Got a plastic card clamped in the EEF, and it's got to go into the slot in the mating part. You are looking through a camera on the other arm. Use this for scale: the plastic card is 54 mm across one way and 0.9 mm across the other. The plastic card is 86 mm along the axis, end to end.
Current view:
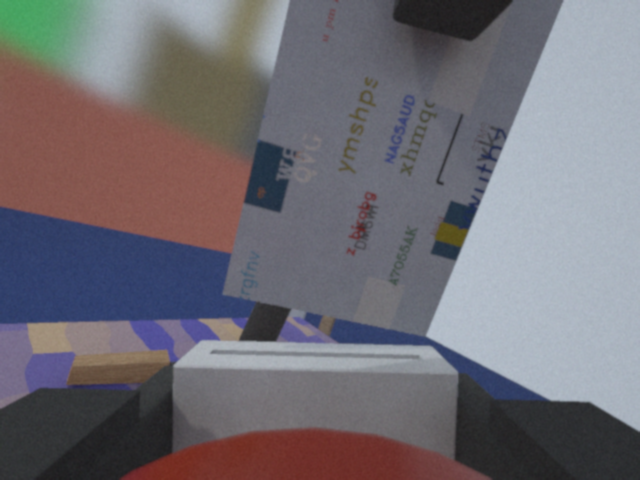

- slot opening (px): [316, 354]
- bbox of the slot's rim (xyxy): [209, 349, 423, 359]
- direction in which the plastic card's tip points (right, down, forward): [-0.28, 0.94, 0.19]

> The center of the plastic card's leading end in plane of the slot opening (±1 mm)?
no
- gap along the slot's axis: 11.0 mm
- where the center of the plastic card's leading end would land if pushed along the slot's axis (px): [329, 359]
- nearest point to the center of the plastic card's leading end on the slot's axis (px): [317, 313]

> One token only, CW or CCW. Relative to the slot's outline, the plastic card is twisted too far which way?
CCW

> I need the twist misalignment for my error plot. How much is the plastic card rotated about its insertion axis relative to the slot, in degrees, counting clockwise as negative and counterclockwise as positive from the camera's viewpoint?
8°

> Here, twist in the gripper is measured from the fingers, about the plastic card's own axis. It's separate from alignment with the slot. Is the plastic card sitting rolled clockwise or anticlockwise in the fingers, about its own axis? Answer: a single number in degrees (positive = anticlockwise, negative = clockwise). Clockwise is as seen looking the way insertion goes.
1

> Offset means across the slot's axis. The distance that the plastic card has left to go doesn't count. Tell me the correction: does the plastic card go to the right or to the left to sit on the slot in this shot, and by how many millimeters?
To the left, 3.5 millimeters

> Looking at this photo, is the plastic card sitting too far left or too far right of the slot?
It's sitting too far right.

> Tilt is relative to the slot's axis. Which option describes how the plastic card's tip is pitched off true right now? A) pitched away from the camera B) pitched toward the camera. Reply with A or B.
A

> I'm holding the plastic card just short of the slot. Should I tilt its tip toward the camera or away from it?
Toward the camera.

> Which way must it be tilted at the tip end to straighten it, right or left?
right

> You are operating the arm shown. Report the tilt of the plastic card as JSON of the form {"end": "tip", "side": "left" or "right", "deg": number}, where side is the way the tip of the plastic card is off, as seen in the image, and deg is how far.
{"end": "tip", "side": "left", "deg": 15}

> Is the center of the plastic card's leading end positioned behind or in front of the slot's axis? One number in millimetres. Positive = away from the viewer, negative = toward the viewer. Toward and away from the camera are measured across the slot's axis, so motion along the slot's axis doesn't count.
-2.3

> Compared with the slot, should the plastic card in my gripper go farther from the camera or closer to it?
It should go farther from the camera.
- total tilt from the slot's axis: 18 degrees
